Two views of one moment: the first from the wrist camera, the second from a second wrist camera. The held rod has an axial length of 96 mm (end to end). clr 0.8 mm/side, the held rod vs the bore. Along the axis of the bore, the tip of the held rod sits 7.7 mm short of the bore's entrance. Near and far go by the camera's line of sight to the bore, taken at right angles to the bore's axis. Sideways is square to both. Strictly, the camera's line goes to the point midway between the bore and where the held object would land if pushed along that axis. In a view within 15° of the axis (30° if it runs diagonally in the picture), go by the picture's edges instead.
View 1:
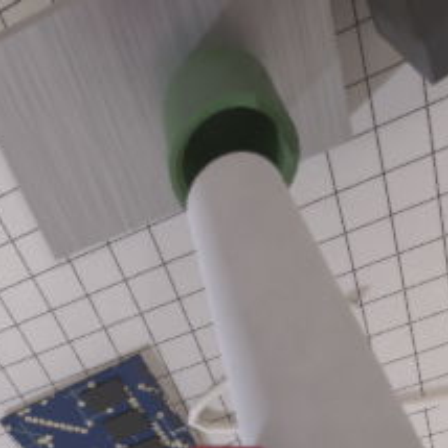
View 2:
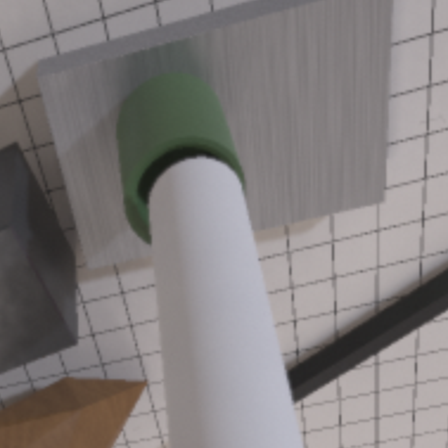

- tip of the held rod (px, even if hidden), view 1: (234, 199)
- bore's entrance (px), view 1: (233, 163)
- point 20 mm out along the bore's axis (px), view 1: (246, 206)
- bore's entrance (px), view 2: (184, 197)
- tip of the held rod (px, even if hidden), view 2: (194, 198)
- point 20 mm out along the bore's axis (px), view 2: (194, 248)
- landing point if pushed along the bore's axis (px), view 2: (190, 180)
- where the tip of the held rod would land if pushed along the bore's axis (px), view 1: (229, 183)
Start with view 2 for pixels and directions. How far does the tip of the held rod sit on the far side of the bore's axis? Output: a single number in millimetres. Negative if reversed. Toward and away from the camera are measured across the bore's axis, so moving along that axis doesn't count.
-3.3
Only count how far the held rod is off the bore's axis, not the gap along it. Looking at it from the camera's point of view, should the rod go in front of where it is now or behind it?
behind
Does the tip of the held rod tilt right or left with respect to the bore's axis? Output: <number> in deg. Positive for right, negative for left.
2
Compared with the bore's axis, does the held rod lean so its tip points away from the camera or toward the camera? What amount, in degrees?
toward, 1°
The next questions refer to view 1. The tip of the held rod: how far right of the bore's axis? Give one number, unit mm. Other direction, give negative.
-1.8
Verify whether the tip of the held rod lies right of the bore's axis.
no
